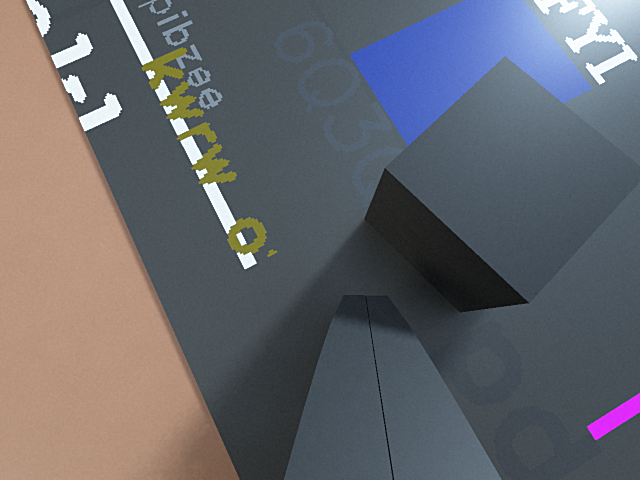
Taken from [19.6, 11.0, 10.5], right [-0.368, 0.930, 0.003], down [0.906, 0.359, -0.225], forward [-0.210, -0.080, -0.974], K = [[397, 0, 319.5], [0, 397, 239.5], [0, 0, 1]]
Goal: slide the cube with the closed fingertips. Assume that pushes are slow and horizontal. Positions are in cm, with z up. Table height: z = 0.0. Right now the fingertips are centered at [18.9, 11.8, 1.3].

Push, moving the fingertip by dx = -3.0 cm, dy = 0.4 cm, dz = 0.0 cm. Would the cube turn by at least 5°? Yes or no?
Yes

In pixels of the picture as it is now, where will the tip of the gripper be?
[419, 204]

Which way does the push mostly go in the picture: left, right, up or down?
up

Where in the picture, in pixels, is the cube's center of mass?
[479, 200]
